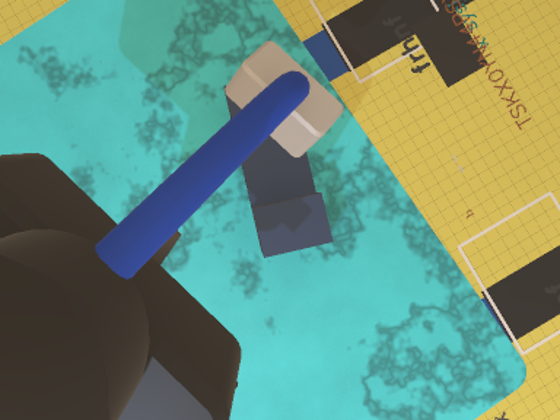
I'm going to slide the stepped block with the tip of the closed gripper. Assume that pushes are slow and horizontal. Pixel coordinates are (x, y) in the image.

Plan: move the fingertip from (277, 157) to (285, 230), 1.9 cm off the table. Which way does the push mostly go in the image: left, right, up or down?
down

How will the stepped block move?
It slides along with almost no turn.
